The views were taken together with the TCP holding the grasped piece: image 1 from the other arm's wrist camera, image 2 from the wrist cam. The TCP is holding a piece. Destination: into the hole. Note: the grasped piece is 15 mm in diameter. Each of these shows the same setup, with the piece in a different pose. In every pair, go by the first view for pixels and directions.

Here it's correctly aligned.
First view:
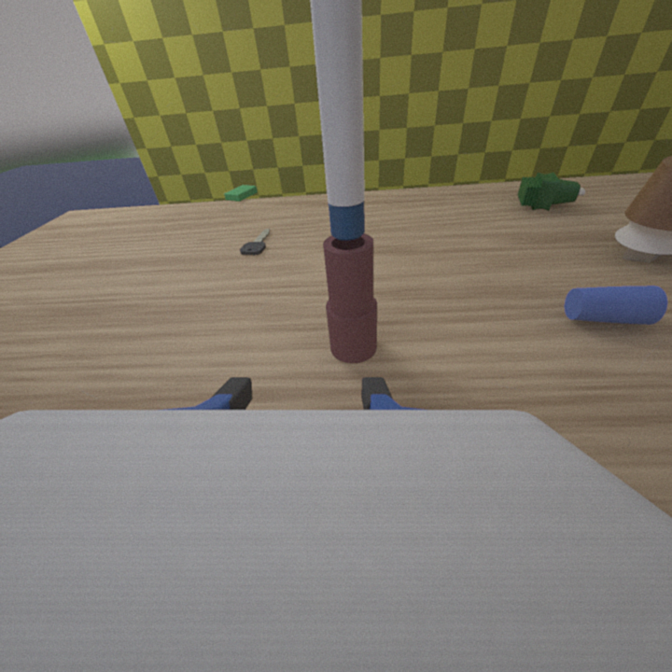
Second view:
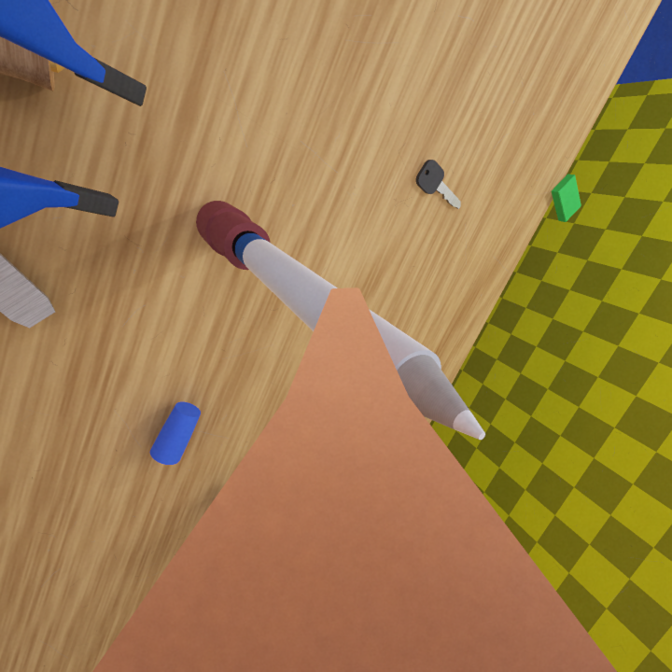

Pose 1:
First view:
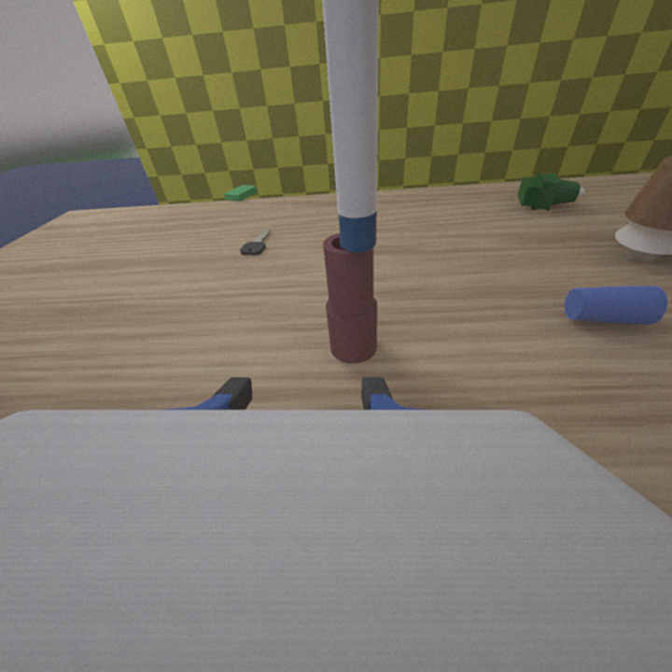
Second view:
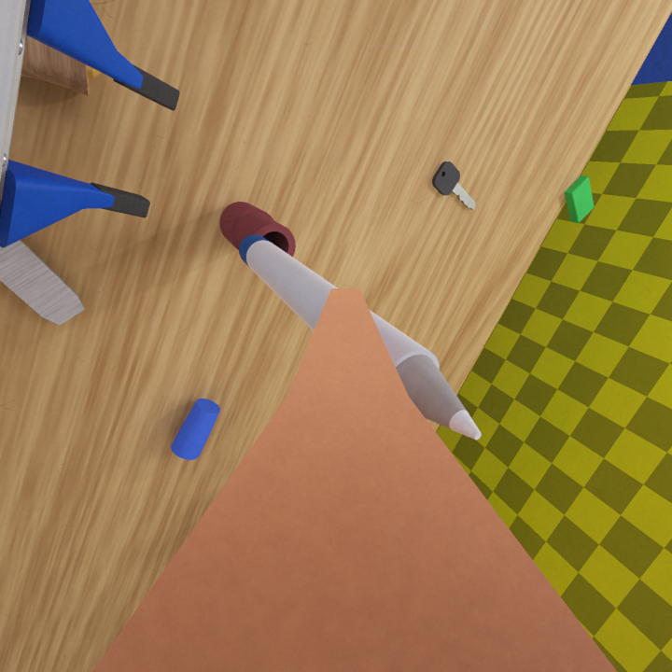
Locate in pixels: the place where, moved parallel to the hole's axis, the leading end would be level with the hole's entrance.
x=358, y=252

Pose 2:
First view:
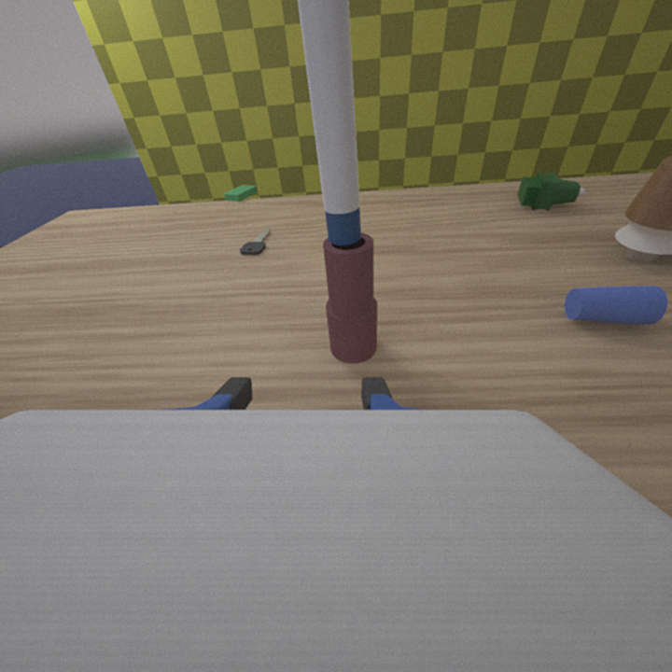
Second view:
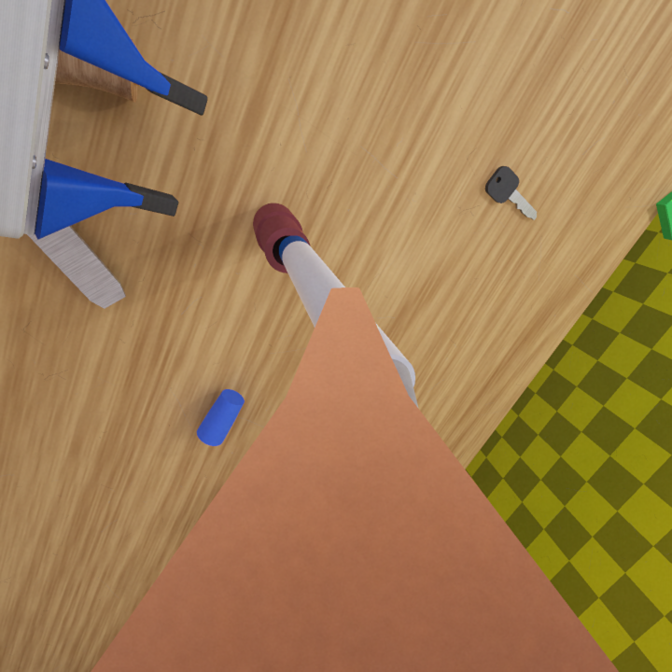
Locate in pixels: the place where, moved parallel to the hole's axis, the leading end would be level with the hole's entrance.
x=344, y=240

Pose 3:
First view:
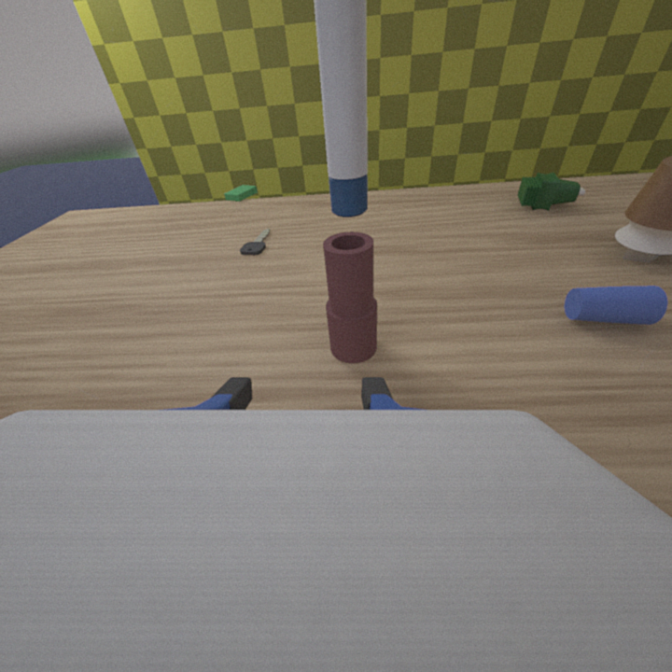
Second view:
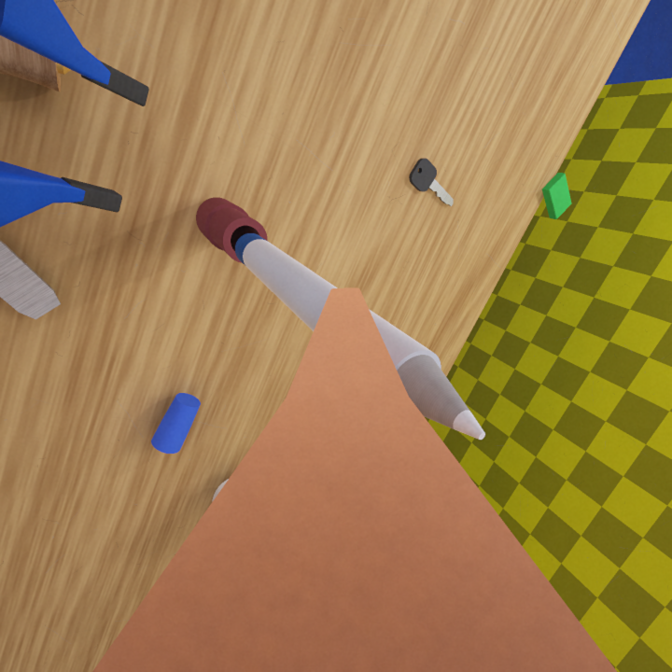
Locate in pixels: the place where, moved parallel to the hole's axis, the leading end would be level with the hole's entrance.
x=351, y=243
